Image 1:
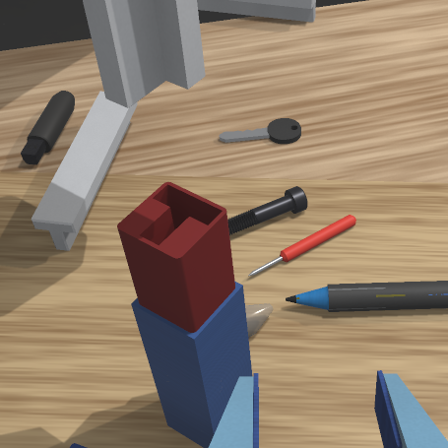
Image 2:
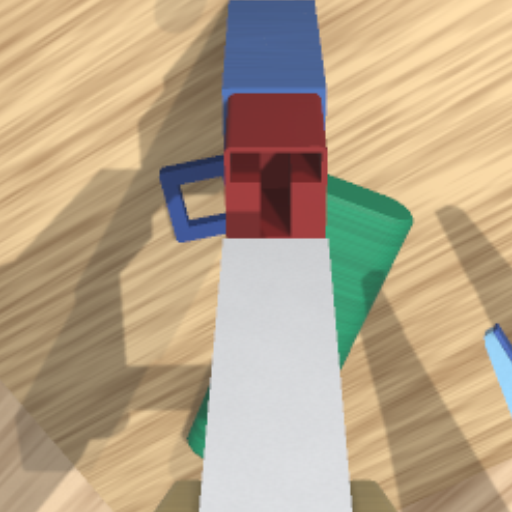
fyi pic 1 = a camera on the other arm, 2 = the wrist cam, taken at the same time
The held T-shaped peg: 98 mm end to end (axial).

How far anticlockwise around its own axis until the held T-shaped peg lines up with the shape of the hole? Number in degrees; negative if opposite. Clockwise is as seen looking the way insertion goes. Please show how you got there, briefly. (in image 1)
Across its leading end, its midline runs from x=119, y=104 to x=171, y=67
Matched to the hole, that would run from x=119, y=104 to x=171, y=67
So it's rolled about 0°
So: 0

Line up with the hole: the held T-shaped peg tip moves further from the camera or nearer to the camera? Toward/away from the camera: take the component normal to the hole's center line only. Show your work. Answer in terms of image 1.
Image 1: leading end at x=146, y=85, hole at x=172, y=218
Image 2: leading end at x=275, y=284, hole at x=275, y=195
Let g be the gap along the axis, d the offset away from image 1's camera, and s the offset to the right in image 1
s ≈ 0.1 mm
In image 1 it looks 31.2 mm out along the axis: 0.71 g + 0.7 d = 31.2
In image 2 it looks 16.5 mm out along the axis: 0.4 g - 0.64 d - 0.66 s = 16.5
Solving: g = 43.0 mm, d = 1.0 mm
So: nearer

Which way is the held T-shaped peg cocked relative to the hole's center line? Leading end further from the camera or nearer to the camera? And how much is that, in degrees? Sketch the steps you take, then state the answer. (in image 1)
If it were straight, the held T-shaped peg would be seen about 55° from end-on
It's seen about 57° from end-on
Its tail end leans 57 - 55 = 2° further from the camera, so its leading end points nearer to the camera
So: 2 deg nearer

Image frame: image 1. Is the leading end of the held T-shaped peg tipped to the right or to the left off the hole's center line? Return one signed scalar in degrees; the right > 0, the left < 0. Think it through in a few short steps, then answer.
Leading end at x=146, y=85
20 mm back along its center line: x=131, y=4
If it were straight, that would be at x=130, y=5
The difference has a component of 1.1 px to the right
At about 4.83 px/mm, that's 1.1 / 4.83 = 0.2 mm
Its tail end leans asin(0.2 / 20) = 1° that way, so its leading end points to the left
So: -1

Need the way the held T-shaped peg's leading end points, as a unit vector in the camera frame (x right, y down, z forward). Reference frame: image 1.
[-0.02, 0.66, 0.75]

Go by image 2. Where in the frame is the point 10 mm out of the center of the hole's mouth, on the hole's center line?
x=276, y=214

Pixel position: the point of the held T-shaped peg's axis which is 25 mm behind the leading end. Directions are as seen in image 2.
x=275, y=348

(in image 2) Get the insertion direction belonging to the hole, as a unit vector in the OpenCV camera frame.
[-0.01, -0.58, 0.82]

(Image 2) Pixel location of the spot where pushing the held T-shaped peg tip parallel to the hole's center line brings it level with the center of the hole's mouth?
x=273, y=193

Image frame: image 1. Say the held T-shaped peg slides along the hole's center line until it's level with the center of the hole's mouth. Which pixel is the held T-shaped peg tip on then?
x=172, y=216

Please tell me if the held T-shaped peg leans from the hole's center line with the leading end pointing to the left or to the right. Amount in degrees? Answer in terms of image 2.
1 deg right
